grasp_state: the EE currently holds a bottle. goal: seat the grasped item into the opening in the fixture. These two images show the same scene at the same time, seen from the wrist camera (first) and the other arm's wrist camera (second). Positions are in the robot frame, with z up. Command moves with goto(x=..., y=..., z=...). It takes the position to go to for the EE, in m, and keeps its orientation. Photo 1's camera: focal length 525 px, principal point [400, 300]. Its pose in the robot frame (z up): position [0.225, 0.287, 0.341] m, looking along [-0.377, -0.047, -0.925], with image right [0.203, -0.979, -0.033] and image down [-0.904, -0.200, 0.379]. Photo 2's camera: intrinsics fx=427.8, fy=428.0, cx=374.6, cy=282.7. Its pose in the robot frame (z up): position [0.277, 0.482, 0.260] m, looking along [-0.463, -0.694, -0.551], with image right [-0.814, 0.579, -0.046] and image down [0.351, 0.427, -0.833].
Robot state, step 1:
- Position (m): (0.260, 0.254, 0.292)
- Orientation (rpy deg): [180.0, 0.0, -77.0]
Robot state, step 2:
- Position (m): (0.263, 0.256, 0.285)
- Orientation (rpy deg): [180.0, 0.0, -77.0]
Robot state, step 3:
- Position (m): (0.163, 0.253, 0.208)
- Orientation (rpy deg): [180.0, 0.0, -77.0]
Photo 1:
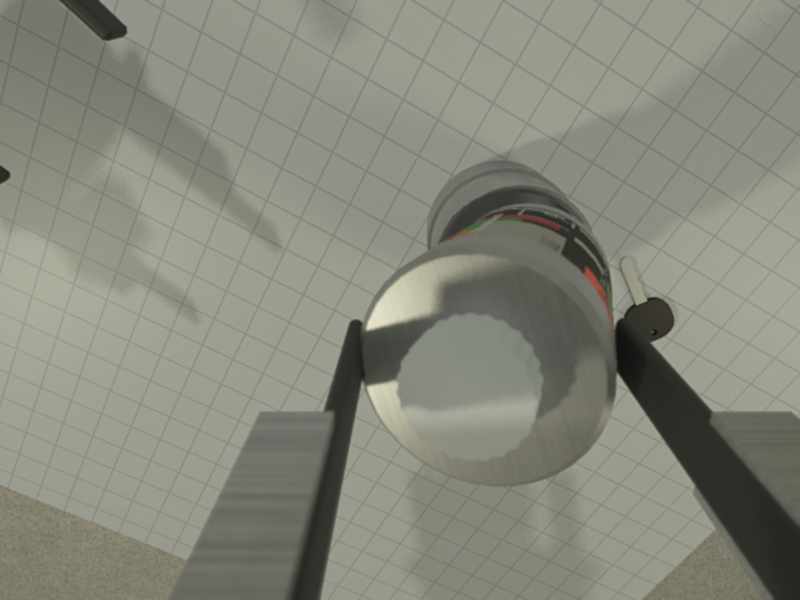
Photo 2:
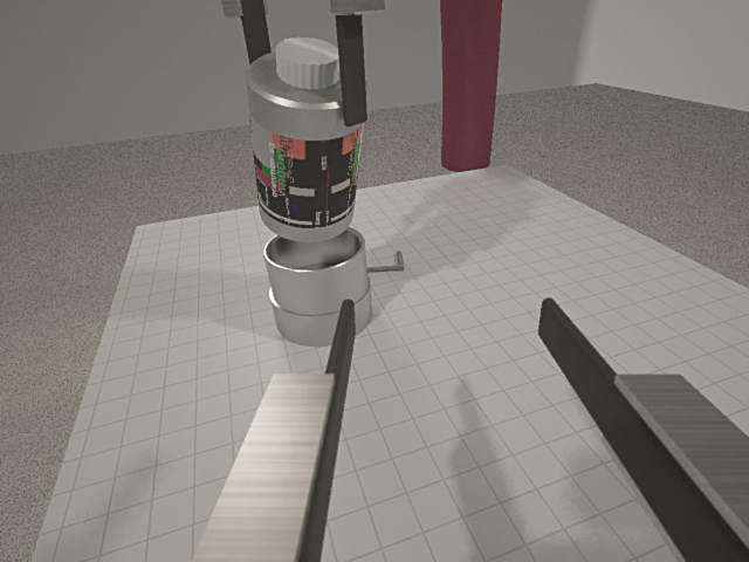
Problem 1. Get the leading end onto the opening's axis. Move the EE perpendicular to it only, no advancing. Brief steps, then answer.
Now at (0.163, 0.253, 0.208)
Move by (-0.002, -0.001, 0.000)
x: 0.163 - 0.002 = 0.161
y: 0.253 - 0.001 = 0.252
z: 0.208 + 0.000 = 0.208
=> goto(x=0.161, y=0.252, z=0.208)
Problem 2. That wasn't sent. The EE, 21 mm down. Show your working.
Now at (0.163, 0.253, 0.208)
Move by (0.000, 0.000, -0.021)
x: 0.163 + 0.000 = 0.163
y: 0.253 + 0.000 = 0.253
z: 0.208 - 0.021 = 0.187
=> goto(x=0.163, y=0.253, z=0.187)
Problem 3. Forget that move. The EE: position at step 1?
(0.260, 0.254, 0.292)
